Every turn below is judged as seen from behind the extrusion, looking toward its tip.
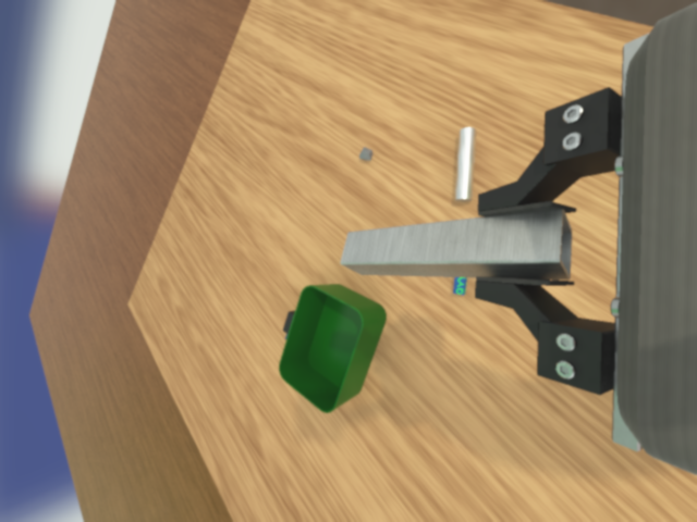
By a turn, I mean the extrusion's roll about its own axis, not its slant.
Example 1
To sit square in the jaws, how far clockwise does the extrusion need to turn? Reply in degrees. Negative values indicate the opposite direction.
-19
